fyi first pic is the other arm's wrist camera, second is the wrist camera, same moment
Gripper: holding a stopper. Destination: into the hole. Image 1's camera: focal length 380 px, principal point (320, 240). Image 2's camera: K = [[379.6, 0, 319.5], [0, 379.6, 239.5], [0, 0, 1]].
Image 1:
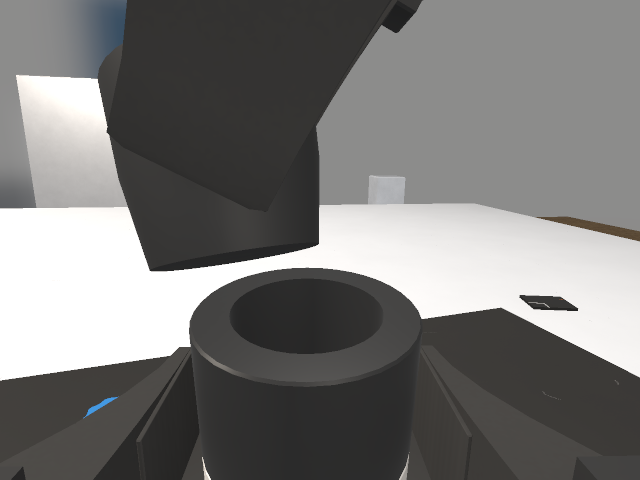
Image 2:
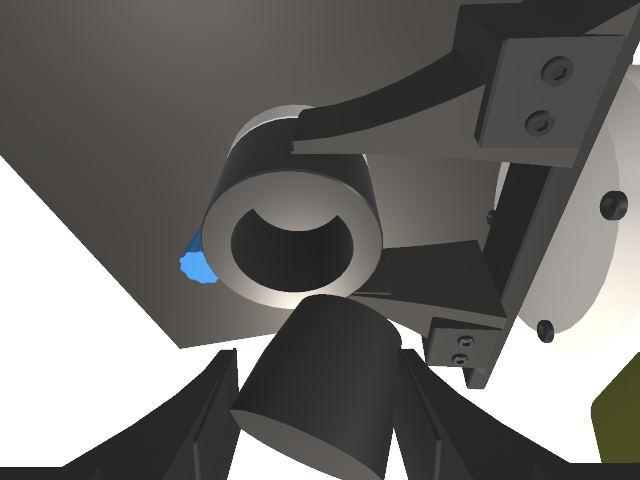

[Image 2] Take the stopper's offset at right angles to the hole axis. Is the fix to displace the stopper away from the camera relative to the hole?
No
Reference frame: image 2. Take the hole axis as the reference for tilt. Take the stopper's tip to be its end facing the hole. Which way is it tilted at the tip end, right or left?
right
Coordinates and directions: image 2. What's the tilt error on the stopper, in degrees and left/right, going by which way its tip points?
22° right
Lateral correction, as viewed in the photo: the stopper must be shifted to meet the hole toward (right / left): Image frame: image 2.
Left
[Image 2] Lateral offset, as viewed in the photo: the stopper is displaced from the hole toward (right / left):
Right
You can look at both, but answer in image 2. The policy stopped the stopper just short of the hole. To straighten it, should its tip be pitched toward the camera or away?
Its tip should be pitched away from the camera.
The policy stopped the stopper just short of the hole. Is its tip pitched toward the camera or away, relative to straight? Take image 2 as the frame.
Its tip is pitched toward the camera.
